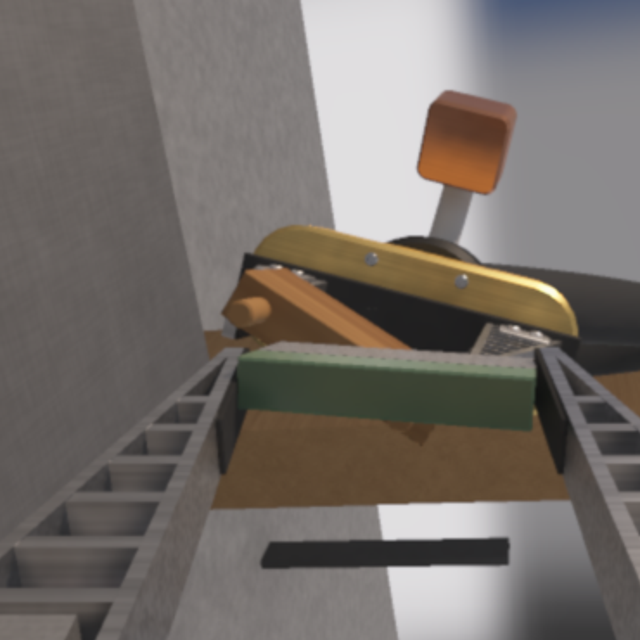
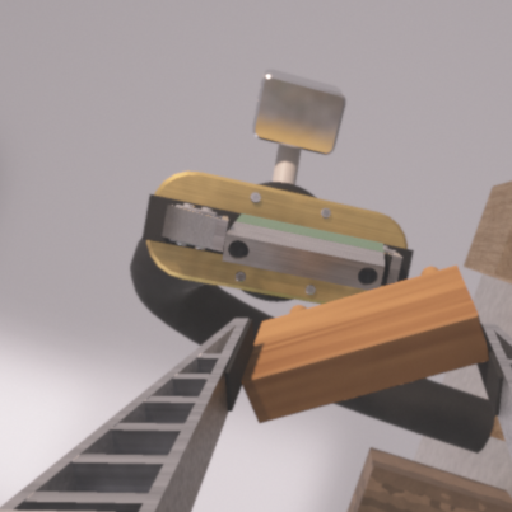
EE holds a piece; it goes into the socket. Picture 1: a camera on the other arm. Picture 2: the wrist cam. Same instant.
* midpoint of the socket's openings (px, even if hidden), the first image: x=403, y=372
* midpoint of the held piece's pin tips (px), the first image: x=318, y=366
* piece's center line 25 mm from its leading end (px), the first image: x=342, y=353
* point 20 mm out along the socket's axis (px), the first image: x=416, y=360
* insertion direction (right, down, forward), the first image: [-0.16, 0.07, -0.98]
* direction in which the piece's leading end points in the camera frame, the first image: [-0.15, 0.08, -0.99]
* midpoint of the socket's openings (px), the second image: x=303, y=263
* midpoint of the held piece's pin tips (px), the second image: x=364, y=294
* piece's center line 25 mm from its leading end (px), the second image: x=364, y=327
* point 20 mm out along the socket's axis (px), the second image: x=296, y=285
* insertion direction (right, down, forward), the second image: [0.00, -0.38, 0.92]
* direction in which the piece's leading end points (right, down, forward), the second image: [-0.01, -0.38, 0.92]
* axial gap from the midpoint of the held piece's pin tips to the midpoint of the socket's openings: 12.1 mm
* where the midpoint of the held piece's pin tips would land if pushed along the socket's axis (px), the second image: x=364, y=281
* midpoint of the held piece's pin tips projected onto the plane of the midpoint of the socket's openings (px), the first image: x=304, y=373

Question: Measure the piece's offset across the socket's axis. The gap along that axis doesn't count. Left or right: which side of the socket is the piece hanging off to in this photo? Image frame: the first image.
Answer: left

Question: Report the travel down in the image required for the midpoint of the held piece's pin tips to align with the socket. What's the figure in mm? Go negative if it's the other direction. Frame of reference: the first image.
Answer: -0.7

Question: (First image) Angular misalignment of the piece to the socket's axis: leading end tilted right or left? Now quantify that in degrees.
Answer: right, 1°

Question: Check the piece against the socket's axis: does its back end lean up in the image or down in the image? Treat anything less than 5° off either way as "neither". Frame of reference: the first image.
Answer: neither

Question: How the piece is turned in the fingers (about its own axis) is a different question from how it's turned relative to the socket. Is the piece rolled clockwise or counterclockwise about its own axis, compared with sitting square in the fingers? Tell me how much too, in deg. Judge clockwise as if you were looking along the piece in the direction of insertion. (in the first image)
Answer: counterclockwise, 18°

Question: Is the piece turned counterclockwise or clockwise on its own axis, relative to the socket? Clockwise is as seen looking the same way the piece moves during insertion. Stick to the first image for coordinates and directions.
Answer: counterclockwise

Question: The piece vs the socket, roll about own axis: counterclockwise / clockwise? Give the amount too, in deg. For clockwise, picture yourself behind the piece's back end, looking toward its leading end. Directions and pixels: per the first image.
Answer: counterclockwise, 29°
